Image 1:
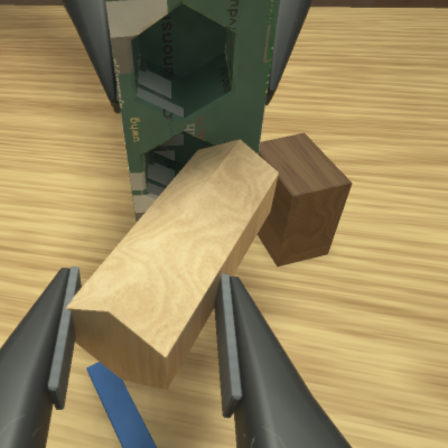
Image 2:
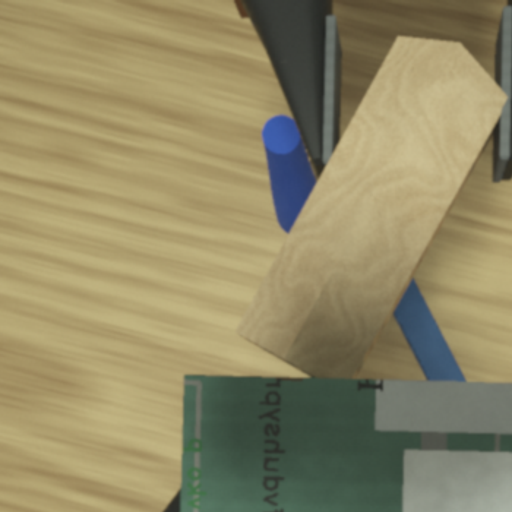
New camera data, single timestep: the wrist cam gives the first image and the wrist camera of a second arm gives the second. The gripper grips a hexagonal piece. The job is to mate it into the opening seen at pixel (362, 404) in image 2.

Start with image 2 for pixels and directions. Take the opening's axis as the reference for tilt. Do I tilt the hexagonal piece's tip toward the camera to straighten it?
Yes.

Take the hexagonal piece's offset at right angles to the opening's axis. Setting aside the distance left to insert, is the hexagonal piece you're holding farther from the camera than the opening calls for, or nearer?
Nearer

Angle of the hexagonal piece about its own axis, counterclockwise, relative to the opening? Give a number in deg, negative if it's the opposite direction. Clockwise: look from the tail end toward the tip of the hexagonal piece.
-1

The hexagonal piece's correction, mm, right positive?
15.9 mm

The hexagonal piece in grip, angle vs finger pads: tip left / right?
Left

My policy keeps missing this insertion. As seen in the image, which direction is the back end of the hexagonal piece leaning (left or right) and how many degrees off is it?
Right, 28 degrees

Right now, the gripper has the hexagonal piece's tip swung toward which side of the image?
Left
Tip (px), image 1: [234, 180]
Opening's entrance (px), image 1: [184, 174]
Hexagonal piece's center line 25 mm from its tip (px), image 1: [200, 228]
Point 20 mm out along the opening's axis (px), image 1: [186, 214]
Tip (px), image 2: [293, 365]
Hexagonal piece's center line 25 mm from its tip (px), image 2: [347, 268]
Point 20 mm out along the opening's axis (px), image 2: [364, 318]
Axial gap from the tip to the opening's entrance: 0.82 cm
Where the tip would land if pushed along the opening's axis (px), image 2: [292, 402]
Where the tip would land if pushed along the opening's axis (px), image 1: [232, 165]

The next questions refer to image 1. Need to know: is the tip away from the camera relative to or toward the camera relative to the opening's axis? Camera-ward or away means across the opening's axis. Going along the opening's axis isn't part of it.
Toward

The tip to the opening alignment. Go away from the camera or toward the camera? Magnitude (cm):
0.14 cm away

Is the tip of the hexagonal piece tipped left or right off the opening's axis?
Right
